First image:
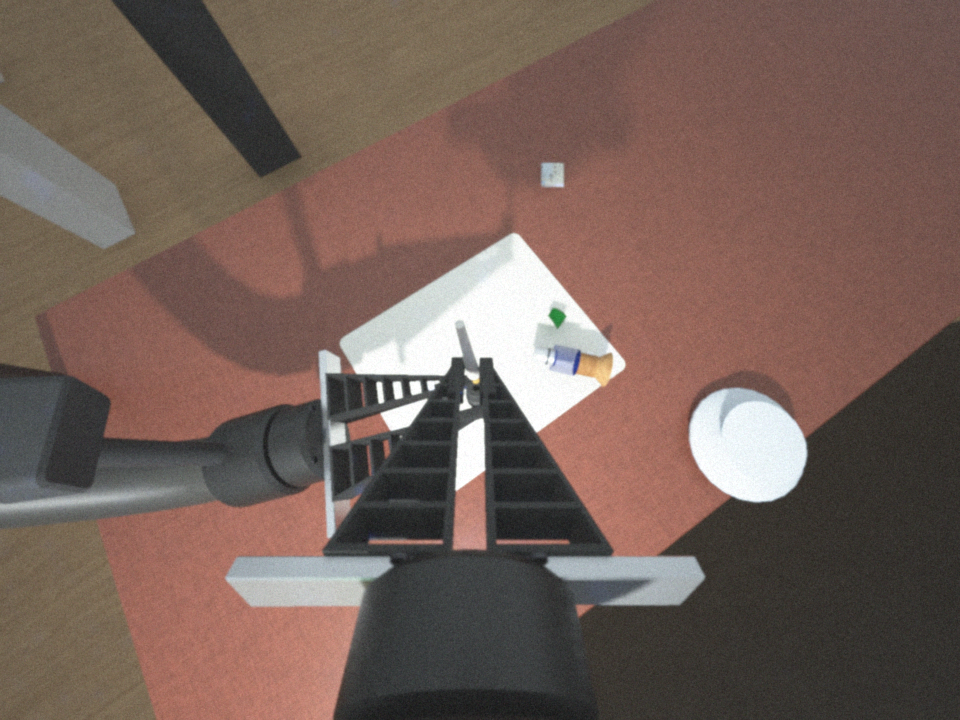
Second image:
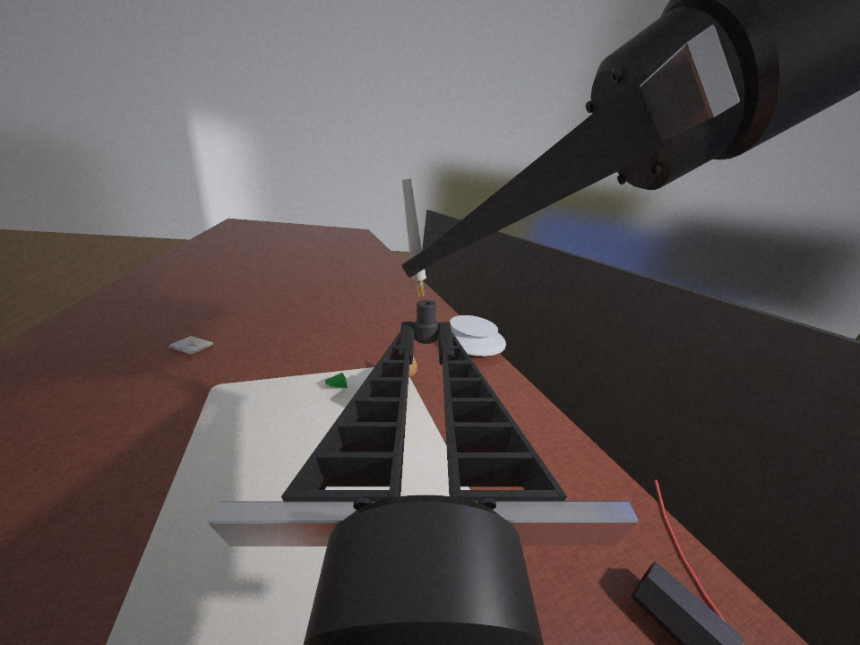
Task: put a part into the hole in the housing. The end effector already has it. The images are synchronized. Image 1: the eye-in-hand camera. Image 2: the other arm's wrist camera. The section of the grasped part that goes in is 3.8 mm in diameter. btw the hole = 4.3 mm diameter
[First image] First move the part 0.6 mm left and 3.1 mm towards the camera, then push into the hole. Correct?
Not yet. Tilt the part's rear end 4° right and 6° towards the camera, pivoting on its tip. Then make that move, and push it straight in.
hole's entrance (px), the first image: [475, 387]
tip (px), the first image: [476, 380]
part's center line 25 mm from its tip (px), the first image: [470, 362]
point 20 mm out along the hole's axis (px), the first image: [474, 377]
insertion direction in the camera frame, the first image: [0.02, 0.37, 0.93]
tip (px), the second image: [421, 295]
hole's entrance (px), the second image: [426, 303]
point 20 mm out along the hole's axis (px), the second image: [426, 269]
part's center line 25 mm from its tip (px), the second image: [415, 253]
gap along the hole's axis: 4.3 mm
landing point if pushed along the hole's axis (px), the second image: [421, 302]
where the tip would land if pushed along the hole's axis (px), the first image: [476, 383]
